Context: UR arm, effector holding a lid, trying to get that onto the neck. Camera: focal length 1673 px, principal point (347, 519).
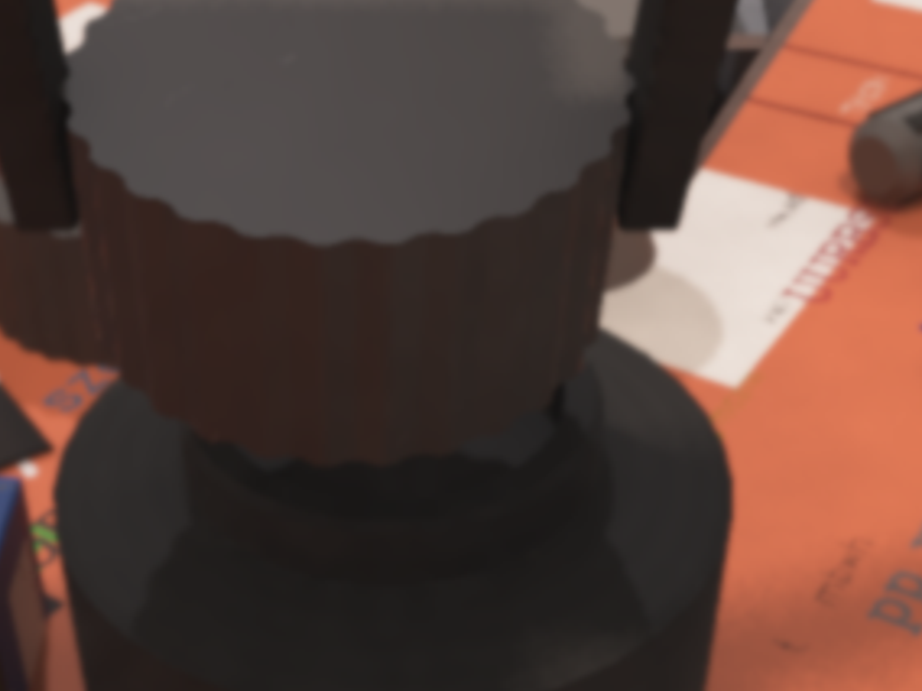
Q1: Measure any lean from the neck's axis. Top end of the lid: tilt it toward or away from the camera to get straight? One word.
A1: away

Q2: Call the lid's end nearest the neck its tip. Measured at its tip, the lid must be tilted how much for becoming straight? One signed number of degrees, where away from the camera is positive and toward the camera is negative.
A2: -6°

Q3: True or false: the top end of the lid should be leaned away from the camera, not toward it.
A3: True

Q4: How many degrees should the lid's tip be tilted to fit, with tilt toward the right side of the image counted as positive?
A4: 2°

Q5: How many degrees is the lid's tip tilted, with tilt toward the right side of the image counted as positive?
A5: -2°

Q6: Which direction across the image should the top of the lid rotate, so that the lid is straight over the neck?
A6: Left

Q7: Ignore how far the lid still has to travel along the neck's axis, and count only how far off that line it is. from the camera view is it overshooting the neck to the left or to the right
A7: to the left

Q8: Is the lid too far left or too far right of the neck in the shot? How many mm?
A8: Left, 5 mm

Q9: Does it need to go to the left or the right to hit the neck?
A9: right

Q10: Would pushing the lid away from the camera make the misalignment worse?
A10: No
